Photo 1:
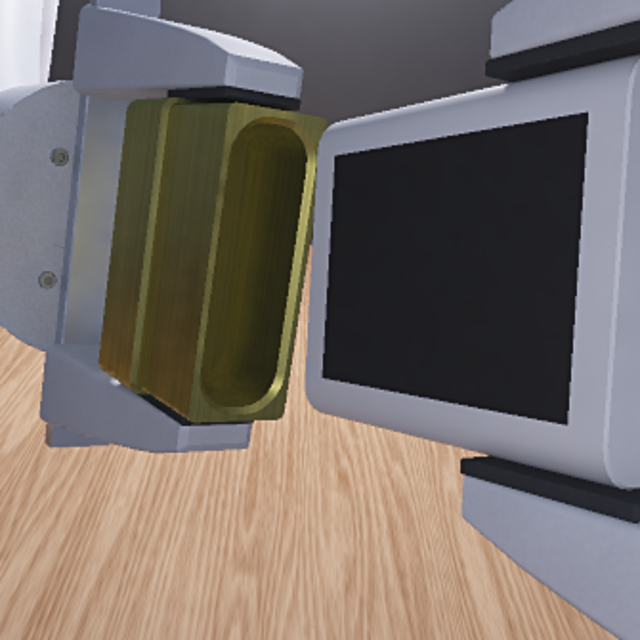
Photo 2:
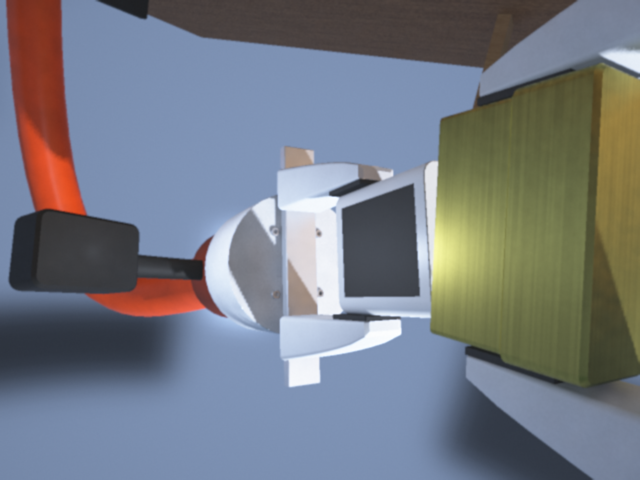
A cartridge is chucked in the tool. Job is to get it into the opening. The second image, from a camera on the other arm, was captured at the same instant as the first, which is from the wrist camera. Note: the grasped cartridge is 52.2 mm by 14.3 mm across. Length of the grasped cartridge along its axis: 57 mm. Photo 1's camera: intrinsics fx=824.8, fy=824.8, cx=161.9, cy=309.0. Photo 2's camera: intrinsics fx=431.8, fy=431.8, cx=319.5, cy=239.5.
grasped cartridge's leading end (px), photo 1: (341, 269)
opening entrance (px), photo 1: (258, 270)
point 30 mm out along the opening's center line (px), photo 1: (360, 300)
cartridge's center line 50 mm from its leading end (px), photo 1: (603, 272)
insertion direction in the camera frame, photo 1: [-0.45, -0.20, 0.87]
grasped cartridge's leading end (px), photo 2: (444, 237)
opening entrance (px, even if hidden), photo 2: (463, 227)
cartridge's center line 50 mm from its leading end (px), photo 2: (358, 252)
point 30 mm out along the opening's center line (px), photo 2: (396, 227)
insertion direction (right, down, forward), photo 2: [0.49, 0.03, -0.87]
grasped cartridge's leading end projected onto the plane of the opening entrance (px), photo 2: (481, 239)
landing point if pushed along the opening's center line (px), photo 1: (292, 257)
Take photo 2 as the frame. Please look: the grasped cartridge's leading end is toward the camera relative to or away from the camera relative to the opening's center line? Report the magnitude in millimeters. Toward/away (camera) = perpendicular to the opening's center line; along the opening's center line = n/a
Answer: away, 7.5 mm
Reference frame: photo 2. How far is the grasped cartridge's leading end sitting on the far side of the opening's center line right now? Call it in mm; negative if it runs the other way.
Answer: 7.5
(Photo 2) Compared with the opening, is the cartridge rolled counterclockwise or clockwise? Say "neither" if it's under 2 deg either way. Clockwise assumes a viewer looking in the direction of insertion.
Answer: neither
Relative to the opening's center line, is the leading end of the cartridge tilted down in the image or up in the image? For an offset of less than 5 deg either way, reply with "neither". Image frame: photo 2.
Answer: up
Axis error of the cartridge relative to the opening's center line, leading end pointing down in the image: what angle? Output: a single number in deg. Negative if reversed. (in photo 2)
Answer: -8.6
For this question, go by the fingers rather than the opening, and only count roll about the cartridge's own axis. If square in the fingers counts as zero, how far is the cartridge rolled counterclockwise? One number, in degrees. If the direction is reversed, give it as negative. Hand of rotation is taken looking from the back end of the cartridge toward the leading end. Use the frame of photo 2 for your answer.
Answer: 0.0
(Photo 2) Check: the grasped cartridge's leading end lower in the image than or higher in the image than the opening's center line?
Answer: lower
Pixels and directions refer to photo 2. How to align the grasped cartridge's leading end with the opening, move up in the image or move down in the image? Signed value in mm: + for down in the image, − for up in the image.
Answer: -3.3
